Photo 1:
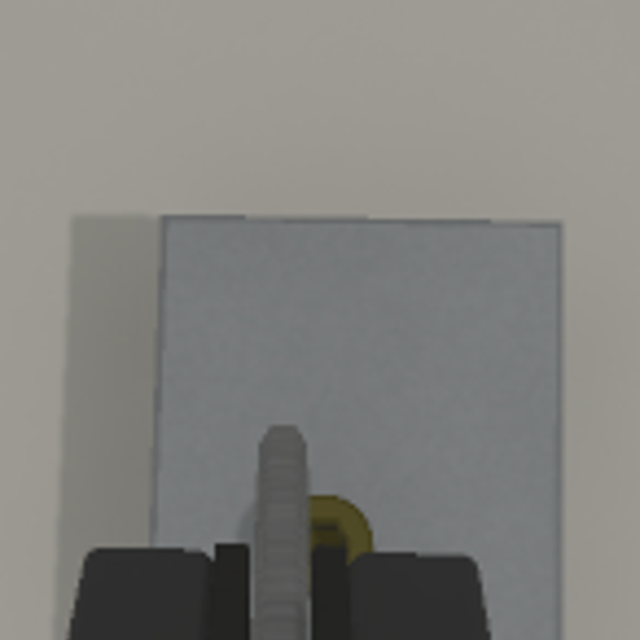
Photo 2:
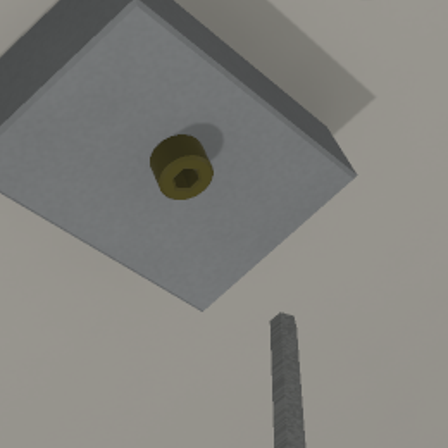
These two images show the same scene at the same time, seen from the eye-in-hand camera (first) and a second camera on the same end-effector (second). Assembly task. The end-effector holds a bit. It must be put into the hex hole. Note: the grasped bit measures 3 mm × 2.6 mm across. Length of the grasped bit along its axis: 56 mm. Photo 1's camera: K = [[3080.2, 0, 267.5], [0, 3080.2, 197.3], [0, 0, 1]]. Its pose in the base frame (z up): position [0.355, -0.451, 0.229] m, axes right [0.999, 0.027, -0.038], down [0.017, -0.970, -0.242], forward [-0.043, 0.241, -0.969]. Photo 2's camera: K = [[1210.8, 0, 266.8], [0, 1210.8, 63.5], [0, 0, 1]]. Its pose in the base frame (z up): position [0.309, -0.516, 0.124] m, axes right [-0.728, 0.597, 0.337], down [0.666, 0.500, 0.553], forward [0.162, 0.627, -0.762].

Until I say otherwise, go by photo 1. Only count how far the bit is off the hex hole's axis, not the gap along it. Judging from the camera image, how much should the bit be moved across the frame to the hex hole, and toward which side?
2 mm toward the right
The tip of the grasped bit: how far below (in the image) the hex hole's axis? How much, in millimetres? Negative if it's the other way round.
-3
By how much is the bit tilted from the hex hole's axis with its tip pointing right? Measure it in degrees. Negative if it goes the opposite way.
-1
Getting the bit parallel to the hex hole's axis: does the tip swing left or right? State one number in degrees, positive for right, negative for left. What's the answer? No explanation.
1
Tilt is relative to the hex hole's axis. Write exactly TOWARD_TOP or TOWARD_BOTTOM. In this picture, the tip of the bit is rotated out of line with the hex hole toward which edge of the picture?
TOWARD_TOP
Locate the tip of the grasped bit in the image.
(283, 444)
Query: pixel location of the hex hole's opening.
(323, 543)
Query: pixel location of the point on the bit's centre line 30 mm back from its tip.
(280, 609)
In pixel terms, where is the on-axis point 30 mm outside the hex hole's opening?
(313, 476)
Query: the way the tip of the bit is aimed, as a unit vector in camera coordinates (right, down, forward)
[0.01, -0.21, 0.98]
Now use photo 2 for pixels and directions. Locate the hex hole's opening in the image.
(187, 180)
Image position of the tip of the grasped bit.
(283, 323)
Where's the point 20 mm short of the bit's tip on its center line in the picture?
(289, 434)
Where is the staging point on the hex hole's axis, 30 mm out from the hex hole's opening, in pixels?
(271, 363)
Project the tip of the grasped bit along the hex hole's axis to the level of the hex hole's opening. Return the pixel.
(213, 179)
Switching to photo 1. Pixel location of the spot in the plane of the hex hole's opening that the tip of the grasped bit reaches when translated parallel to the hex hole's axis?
(295, 503)
